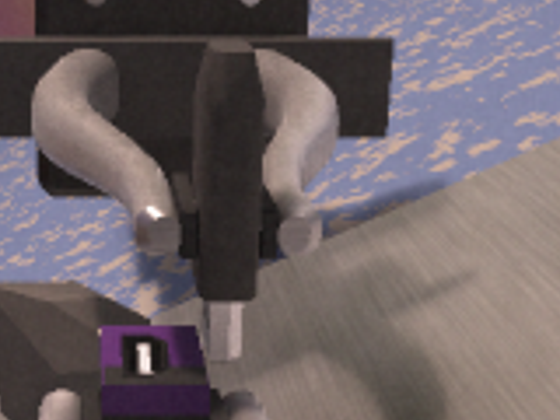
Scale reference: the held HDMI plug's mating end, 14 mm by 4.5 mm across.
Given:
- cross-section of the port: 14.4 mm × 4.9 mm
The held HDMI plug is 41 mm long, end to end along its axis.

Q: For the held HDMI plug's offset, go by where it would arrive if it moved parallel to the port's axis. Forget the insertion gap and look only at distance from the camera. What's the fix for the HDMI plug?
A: Move it toward the camera.

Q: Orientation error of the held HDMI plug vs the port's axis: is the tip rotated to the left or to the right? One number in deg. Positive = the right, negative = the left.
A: 0

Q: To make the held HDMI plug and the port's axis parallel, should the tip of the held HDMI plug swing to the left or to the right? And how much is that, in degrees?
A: 0°

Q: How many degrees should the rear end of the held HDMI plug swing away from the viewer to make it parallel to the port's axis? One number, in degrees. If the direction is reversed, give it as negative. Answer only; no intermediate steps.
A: 0

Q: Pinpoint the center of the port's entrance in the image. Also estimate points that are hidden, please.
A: [145, 354]

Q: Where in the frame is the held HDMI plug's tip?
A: [220, 344]

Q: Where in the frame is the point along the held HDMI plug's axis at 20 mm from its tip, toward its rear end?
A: [225, 205]

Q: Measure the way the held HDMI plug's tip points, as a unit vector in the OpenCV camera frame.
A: [0.00, 0.95, 0.32]

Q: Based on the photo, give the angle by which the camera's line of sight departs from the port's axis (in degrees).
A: 69°

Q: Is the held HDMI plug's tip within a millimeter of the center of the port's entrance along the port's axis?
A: Yes

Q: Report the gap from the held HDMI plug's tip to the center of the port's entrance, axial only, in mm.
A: 0.1 mm

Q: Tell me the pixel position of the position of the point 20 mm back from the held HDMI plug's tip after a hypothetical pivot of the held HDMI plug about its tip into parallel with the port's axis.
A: [225, 205]

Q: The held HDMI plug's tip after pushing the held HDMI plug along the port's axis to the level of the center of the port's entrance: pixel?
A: [220, 345]
